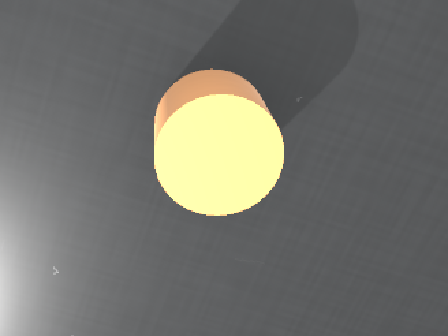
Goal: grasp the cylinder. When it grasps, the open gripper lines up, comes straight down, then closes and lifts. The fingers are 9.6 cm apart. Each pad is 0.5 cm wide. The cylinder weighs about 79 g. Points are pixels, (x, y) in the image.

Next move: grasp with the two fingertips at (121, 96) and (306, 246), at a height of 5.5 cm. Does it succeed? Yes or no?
No
